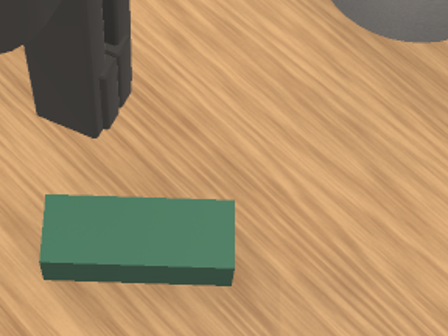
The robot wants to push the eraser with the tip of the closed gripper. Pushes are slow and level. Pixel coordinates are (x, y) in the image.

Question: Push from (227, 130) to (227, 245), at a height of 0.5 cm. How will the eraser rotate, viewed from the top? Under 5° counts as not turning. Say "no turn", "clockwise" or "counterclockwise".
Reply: clockwise
